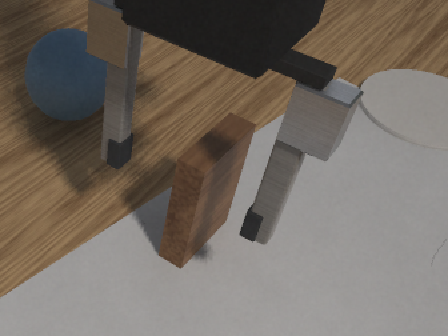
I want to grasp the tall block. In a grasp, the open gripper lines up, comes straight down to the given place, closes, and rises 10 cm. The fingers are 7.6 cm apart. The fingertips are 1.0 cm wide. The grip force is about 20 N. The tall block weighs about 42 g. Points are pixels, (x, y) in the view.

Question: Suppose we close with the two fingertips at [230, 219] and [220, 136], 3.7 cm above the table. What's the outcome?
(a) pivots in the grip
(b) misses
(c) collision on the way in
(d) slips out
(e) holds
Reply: d
